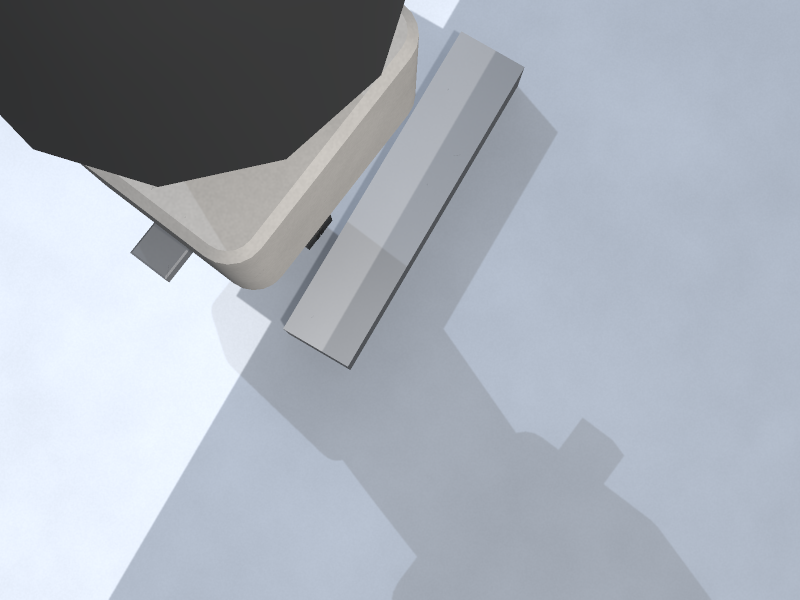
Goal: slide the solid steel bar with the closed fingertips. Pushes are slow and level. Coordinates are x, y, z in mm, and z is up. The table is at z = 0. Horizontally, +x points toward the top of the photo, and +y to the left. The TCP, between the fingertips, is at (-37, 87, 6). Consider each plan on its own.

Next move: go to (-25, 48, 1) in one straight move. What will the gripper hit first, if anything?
The solid steel bar

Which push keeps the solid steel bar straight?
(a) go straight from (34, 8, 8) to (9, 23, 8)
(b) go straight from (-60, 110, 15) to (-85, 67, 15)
(a)

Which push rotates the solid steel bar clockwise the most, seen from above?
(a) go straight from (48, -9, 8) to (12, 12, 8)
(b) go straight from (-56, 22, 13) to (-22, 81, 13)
(b)

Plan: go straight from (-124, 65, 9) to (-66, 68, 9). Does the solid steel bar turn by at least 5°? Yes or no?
Yes

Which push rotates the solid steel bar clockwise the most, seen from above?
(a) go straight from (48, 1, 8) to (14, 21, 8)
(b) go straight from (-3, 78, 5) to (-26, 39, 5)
(b)

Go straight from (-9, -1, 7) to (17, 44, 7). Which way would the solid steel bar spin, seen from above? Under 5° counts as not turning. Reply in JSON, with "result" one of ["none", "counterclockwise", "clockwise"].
{"result": "counterclockwise"}

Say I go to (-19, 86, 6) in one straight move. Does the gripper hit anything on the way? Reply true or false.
false

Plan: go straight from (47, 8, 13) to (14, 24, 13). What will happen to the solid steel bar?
It slides along with almost no turn.

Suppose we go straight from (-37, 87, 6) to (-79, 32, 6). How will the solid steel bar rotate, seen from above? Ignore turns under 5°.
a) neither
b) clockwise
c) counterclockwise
c

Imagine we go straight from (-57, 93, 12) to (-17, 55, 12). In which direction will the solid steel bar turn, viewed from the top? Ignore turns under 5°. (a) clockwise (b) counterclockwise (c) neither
c

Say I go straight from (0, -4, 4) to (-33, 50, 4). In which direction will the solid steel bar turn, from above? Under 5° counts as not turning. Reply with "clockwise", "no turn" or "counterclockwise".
counterclockwise

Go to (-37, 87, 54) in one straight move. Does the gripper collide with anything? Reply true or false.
false
